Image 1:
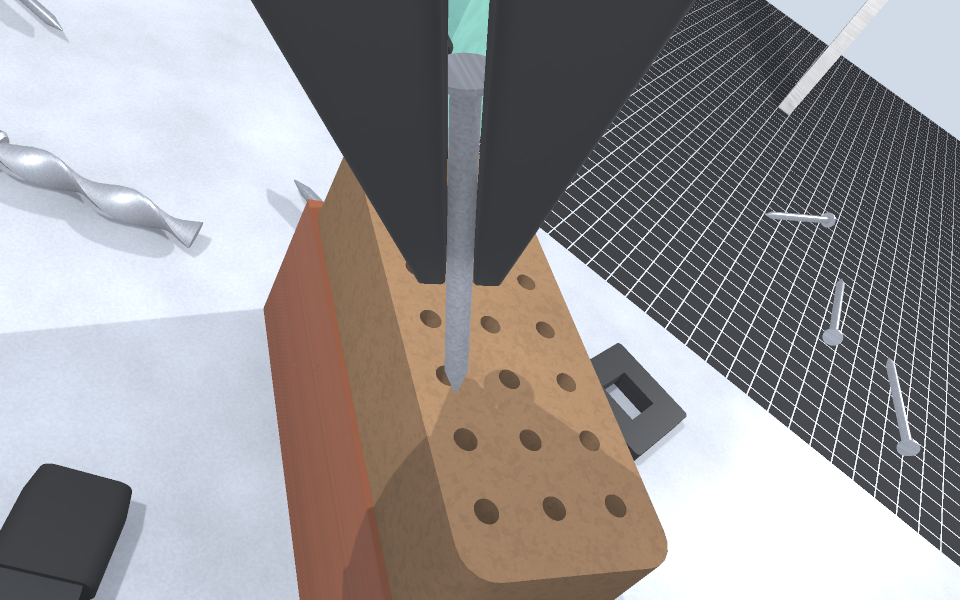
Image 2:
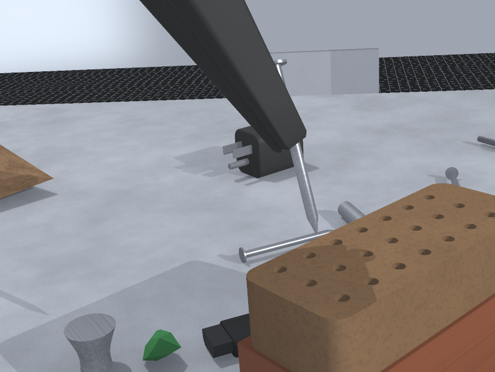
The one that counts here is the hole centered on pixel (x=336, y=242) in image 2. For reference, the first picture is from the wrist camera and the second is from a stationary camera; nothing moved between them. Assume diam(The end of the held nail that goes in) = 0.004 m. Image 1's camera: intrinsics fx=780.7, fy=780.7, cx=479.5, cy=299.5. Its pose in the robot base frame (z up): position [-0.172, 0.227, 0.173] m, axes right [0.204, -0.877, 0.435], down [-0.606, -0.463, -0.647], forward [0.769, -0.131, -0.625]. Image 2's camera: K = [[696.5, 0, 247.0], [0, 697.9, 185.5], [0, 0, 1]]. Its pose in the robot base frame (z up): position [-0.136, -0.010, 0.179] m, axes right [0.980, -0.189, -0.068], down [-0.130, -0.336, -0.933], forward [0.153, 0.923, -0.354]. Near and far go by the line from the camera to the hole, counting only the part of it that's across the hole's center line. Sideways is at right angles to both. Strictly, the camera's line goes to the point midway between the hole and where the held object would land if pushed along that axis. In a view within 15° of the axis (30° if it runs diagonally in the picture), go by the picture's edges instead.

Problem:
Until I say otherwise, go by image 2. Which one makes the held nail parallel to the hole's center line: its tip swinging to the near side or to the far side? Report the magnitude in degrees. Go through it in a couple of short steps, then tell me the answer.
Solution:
If it were straight, the held nail would be seen about 65° from end-on
It's seen about 85° from end-on
Its top leans 85 - 65 = 20° to the far side, so its tip points to the near side
Final answer: Far side, 20 degrees
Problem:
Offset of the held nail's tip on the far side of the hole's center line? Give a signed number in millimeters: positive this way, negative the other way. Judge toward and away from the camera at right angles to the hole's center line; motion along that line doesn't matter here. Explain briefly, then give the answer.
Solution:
Image 2: tip at (316, 233), hole at (336, 242)
Image 1: tip at (455, 391), hole at (447, 375)
Let g be the gap along the axis, d the offset away from image 2's camera, and s the offset to the right in image 2
s ≈ -6.8 mm
In image 2 it looks 3.1 mm out along the axis: 0.9 g + 0.43 d + 0.01 s = 3.1
In image 1 it looks 2.8 mm across the axis (right is positive): -1.0 d + 0.09 s = 2.8
Solving: g = 5.2 mm, d = -3.4 mm
Final answer: -3.4
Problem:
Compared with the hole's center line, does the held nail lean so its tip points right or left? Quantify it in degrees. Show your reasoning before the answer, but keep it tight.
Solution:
Tip at (316, 233)
30 mm back along its center line: (296, 150)
If it were straight, that would be at (313, 152)
The difference has a component of 18.4 px left
At about 2.92 px/mm, that's 18.4 / 2.92 = 6.3 mm
Its top leans asin(6.3 / 30) = 12° that way, so its tip points right
Final answer: Right, 12 degrees
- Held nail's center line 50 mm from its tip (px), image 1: (463, 152)
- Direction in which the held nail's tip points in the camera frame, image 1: [-0.04, 0.71, 0.71]
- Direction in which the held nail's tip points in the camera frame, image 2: [0.24, 0.97, -0.01]
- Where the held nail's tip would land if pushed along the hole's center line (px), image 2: (317, 246)
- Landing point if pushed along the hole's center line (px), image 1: (443, 407)
